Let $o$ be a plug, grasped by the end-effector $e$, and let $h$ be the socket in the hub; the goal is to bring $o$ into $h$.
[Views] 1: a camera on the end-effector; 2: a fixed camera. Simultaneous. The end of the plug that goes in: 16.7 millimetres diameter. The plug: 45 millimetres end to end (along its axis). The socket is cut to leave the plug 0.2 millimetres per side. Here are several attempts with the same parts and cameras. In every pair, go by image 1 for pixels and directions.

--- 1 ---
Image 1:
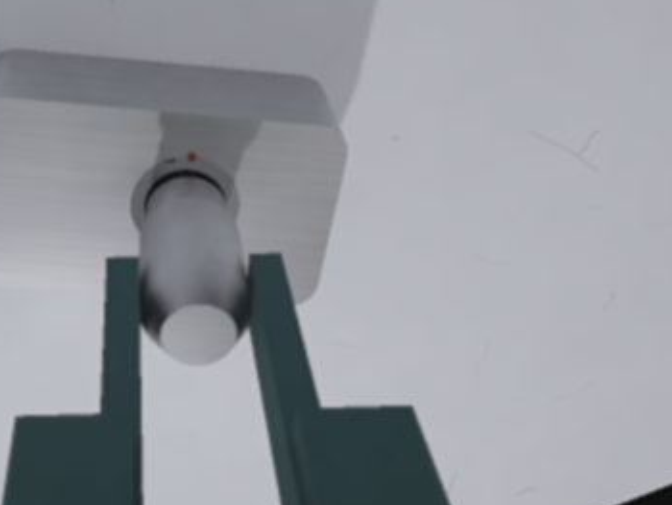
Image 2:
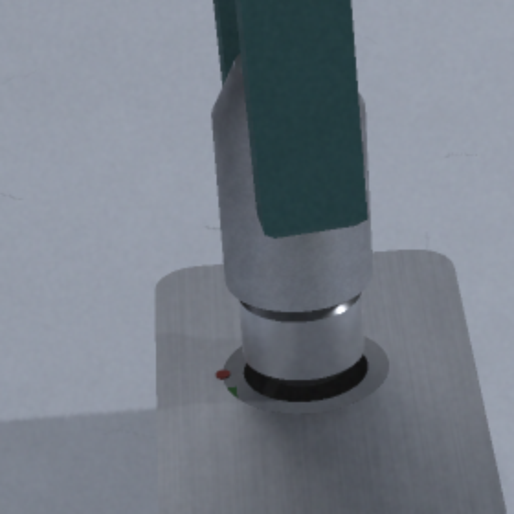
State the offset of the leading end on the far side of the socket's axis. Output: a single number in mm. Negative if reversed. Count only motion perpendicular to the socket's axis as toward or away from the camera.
-0.1
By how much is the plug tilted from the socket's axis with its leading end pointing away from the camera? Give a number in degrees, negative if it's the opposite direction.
0
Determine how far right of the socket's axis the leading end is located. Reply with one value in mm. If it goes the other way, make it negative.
+0.1

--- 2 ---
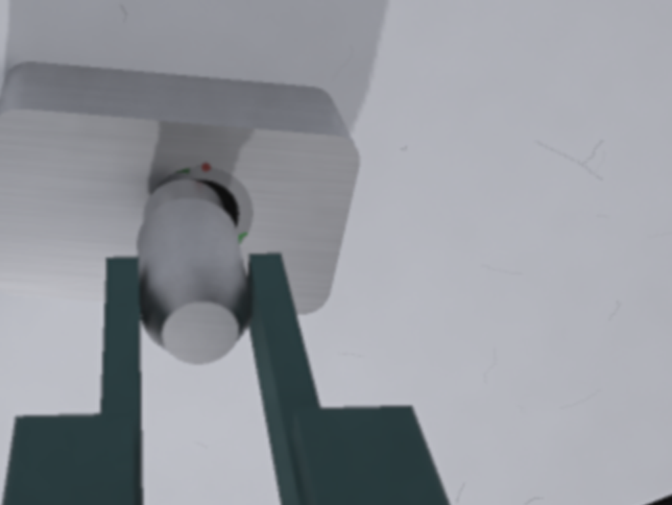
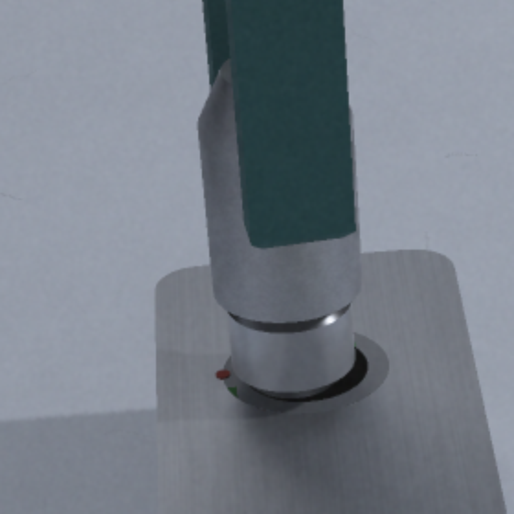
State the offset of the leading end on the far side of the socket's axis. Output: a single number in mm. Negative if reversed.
-2.5
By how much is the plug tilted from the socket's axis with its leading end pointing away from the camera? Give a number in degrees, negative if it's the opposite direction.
0
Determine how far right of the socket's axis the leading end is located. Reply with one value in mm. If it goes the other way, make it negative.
-3.3

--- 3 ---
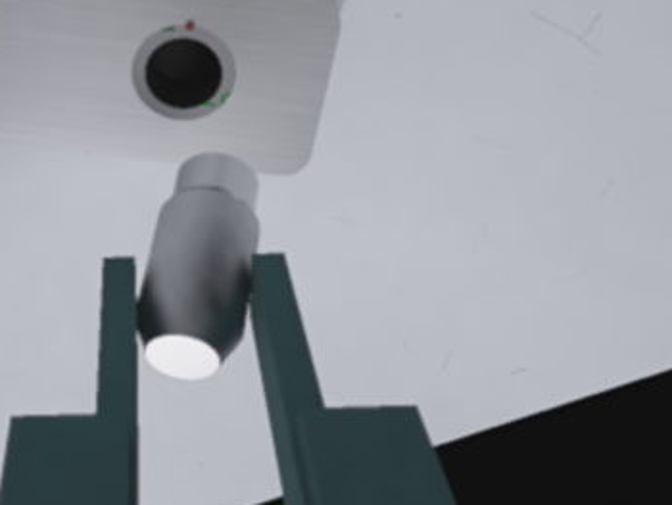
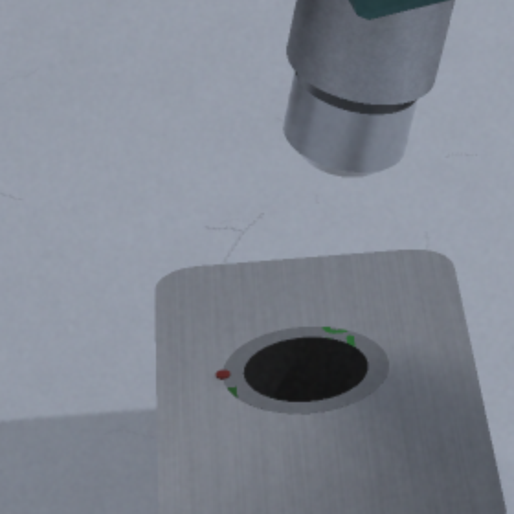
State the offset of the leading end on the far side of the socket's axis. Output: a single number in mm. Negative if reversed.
+7.8
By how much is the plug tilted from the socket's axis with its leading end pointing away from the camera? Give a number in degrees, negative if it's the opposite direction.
-13
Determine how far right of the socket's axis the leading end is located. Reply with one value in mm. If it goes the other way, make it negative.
+8.2
